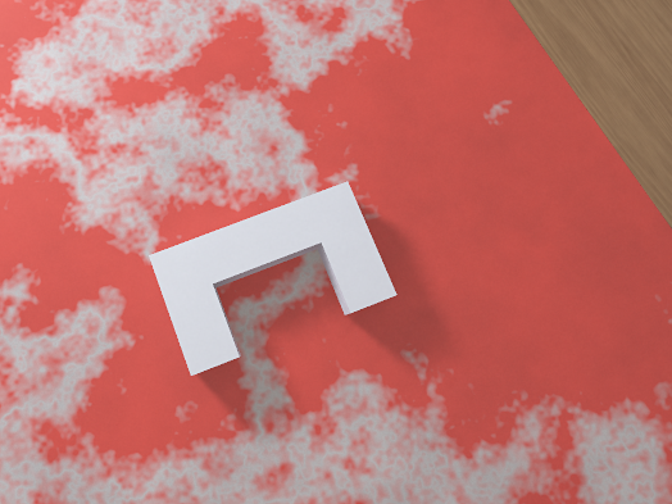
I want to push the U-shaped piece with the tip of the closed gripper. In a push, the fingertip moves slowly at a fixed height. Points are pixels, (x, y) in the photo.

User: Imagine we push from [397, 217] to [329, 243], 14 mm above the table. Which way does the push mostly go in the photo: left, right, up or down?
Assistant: left

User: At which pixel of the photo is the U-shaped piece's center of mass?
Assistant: [267, 266]

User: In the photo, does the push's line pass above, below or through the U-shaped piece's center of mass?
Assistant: Through it

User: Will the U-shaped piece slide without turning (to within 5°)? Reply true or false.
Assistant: true
